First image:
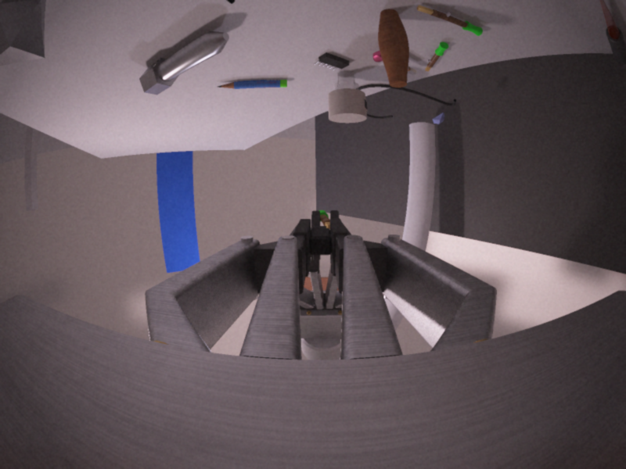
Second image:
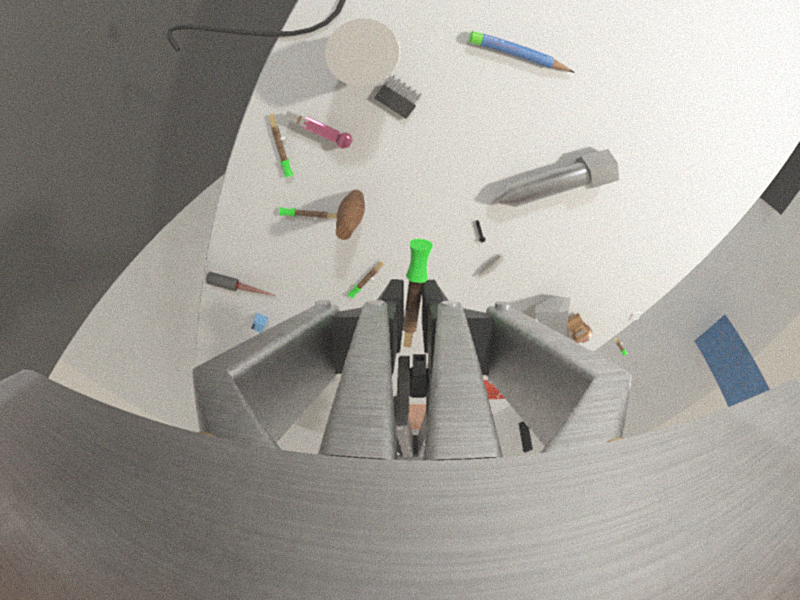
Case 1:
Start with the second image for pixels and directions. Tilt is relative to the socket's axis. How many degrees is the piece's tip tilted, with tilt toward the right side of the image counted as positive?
-5°
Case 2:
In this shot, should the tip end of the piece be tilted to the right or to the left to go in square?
It should be tilted to the right.
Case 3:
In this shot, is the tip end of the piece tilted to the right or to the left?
It's tilted to the left.
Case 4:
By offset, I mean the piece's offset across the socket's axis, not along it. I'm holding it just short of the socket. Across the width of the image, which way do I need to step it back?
To the right.
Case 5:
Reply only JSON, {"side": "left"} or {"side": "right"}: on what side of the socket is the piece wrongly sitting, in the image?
{"side": "left"}
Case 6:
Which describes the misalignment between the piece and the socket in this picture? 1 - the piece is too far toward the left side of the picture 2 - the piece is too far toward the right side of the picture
1
